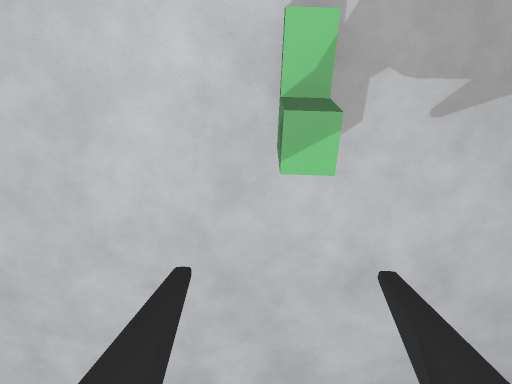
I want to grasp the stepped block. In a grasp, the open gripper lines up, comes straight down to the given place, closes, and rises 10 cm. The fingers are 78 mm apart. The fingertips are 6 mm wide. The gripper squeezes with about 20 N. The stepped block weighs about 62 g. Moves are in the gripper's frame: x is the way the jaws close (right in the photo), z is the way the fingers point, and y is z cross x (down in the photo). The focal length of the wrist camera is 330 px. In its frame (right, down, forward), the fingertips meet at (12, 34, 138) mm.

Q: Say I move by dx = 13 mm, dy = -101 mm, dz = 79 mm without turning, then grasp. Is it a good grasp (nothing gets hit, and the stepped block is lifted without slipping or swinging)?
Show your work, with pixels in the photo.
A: Open fingertips: (232, 9) and (388, 10)
Their height above the table: 31 mm
Way in: clear.
Between the pads: nothing. They close 21 mm short of it.
Answer: No.
